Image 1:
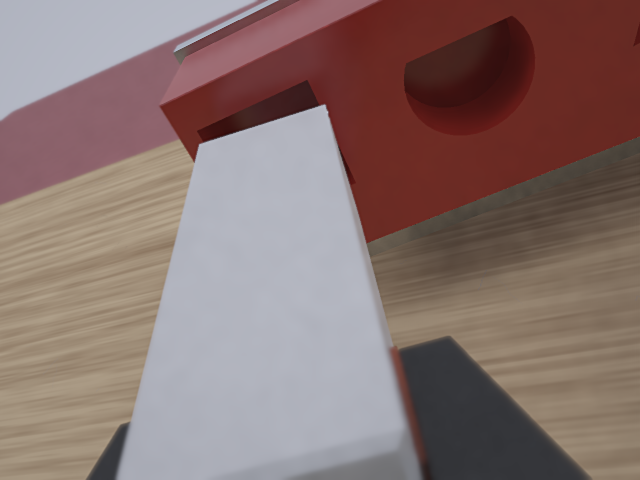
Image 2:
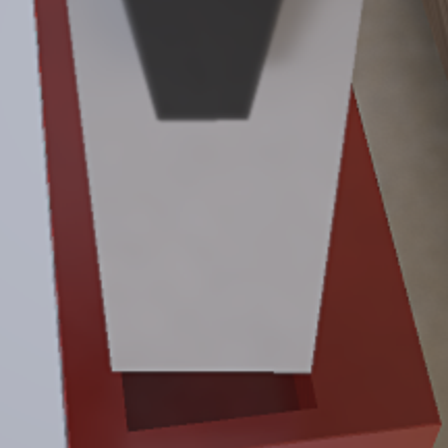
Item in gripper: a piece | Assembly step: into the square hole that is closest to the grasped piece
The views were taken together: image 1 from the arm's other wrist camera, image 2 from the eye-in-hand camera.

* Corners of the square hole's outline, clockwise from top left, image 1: [196, 130], [307, 79], [356, 183], [253, 225]
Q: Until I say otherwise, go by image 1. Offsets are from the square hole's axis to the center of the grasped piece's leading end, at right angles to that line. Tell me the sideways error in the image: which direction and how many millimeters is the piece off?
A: Right, 1.2 mm
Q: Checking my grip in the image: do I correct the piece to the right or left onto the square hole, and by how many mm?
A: Left, 1.2 mm
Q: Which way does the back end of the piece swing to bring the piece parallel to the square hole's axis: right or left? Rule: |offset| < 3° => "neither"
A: neither
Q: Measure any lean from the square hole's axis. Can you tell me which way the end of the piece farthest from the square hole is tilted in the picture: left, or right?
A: Right
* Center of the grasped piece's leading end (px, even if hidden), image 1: [282, 179]
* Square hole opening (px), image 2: [209, 332]
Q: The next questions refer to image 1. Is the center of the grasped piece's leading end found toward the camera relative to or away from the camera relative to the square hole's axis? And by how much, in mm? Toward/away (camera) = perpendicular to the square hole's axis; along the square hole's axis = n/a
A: Toward, 0.4 mm
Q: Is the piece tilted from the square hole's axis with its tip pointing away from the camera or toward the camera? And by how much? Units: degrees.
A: Away, 1°
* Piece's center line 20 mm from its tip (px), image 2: [211, 217]
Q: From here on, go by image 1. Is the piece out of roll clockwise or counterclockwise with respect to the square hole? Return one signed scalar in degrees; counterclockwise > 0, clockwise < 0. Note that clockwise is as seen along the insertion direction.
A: -8
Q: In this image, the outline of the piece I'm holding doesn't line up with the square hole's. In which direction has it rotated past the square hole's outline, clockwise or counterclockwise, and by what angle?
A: Clockwise, 8°.
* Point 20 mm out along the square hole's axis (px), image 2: [210, 273]
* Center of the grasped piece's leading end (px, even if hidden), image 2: [210, 288]
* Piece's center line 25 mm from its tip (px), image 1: [285, 233]
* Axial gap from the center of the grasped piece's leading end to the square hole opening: 12.8 mm
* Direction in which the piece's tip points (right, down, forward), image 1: [-0.06, -0.53, 0.85]
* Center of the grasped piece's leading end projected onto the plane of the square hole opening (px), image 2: [209, 325]
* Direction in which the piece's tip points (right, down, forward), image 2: [0.02, 0.65, 0.76]
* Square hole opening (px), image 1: [278, 157]
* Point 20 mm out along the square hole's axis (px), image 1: [276, 195]
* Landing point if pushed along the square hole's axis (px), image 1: [283, 156]
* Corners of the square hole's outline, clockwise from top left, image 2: [109, 262], [283, 241], [317, 408], [127, 432]
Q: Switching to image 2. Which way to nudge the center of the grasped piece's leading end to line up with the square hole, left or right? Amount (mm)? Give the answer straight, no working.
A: 0.0 mm
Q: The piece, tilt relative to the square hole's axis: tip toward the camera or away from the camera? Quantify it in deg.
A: Toward, 3°
